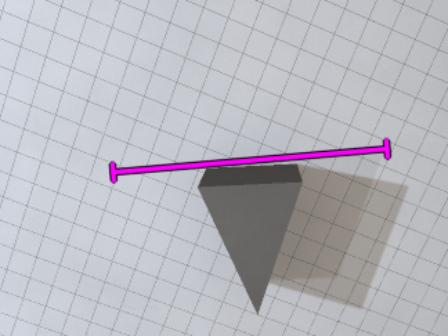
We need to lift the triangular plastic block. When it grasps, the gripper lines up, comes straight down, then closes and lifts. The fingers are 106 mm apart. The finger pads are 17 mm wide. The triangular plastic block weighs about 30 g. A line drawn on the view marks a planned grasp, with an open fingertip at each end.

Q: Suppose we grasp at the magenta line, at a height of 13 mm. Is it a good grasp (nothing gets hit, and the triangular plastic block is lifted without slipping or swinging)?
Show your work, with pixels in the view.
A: Open fingertips: (113, 172) and (387, 148)
Way in: clear.
The fingers overlap it by 22 mm from their tips.
Width at the pads: 36 mm
Once gripped, the pads press on it head-on.
Weight: about 30 g
Center of mass: (253, 216), 16 mm horizontally from the middle of where it's gripped
The pads can hold that.
Answer: Yes
